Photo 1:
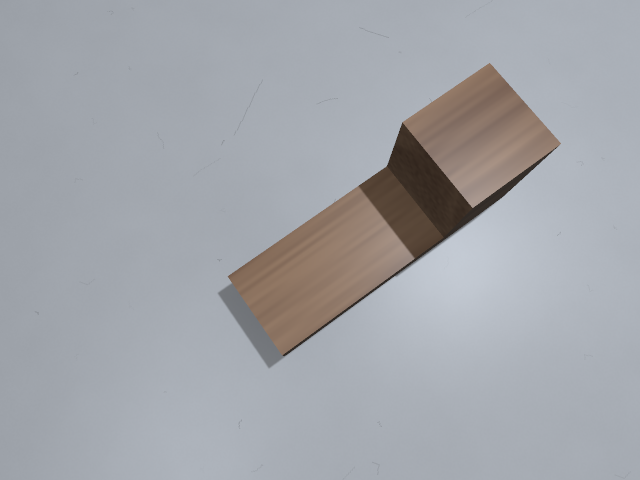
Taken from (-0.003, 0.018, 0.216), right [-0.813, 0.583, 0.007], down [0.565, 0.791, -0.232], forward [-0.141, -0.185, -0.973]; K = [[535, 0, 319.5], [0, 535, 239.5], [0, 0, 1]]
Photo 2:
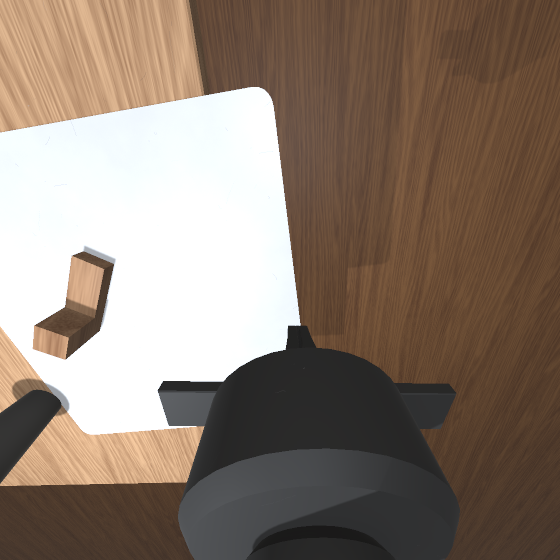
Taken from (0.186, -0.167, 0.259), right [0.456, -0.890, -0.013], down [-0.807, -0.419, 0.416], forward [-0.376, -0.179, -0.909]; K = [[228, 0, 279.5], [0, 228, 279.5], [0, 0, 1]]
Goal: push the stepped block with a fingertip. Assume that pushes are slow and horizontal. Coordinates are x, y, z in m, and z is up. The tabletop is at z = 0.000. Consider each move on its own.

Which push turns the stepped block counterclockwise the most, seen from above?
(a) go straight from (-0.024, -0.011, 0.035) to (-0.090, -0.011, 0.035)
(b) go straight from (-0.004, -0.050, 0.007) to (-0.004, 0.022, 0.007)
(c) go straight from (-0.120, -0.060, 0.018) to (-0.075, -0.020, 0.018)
(b)
